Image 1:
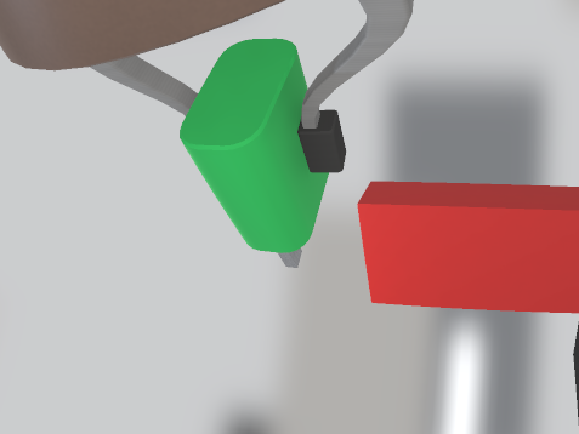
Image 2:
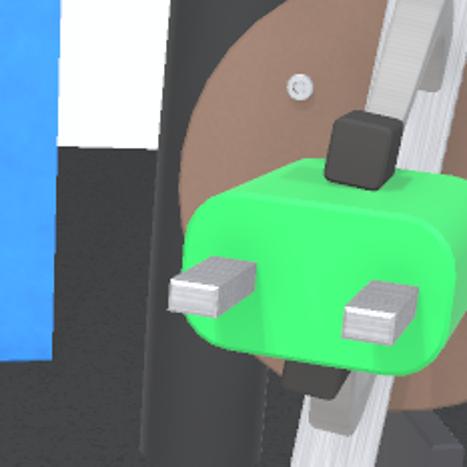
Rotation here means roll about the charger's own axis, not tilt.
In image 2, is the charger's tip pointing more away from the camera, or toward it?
Toward
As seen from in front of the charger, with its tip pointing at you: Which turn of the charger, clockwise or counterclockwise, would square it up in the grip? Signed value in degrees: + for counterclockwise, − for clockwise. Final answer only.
-6
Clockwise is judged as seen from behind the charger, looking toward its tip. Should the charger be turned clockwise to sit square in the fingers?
No
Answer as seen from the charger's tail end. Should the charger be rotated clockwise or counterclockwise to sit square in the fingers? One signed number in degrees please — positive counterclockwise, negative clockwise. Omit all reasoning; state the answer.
6
